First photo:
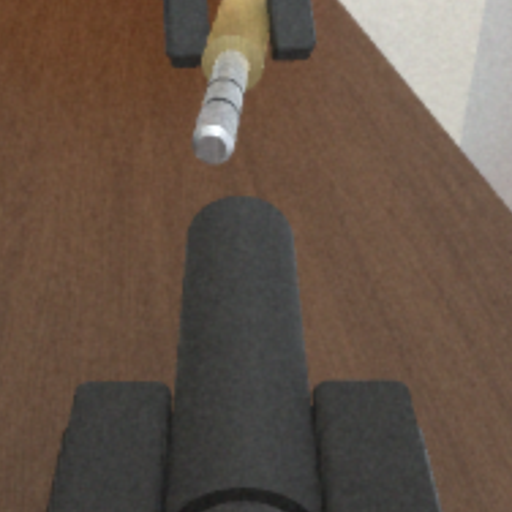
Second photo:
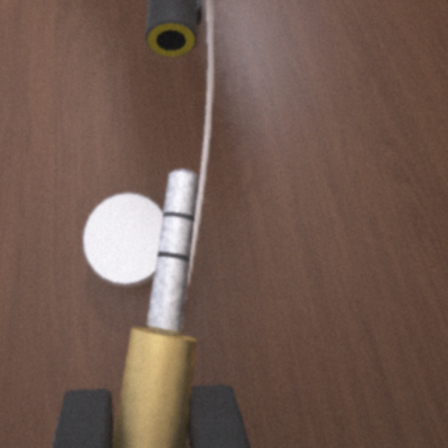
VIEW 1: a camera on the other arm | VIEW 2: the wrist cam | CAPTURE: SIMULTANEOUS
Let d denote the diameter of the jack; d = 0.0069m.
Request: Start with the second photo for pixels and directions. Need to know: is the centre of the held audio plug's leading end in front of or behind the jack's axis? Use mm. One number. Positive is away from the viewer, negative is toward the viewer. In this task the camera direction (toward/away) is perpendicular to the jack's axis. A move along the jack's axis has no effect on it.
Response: 8.6

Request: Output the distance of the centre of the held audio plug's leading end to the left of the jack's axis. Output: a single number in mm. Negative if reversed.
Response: -3.7

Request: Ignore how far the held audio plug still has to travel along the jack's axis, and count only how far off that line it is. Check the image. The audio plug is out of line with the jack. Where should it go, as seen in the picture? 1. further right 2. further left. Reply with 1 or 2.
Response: 2

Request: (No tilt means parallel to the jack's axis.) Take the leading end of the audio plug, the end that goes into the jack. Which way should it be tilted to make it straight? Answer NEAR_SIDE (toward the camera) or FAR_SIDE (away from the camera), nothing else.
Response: FAR_SIDE

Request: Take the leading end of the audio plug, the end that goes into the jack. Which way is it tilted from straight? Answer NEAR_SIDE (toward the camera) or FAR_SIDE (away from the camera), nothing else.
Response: NEAR_SIDE

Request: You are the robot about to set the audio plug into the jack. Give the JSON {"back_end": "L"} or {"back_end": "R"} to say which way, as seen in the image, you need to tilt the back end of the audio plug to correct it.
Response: {"back_end": "R"}

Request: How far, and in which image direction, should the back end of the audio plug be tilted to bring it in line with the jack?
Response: 6.0° to the right

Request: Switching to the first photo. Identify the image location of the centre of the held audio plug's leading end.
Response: (211, 148)

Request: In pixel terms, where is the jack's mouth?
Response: (239, 238)

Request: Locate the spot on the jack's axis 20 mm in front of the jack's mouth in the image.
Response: (238, 132)

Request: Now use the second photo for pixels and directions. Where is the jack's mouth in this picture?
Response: (171, 40)

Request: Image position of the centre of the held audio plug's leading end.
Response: (184, 173)

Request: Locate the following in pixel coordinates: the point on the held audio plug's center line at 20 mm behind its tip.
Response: (171, 274)

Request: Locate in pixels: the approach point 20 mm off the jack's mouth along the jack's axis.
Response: (167, 115)

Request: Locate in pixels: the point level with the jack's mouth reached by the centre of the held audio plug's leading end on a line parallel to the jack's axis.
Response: (186, 65)

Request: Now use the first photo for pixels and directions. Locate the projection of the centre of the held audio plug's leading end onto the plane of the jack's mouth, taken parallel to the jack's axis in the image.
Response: (204, 302)
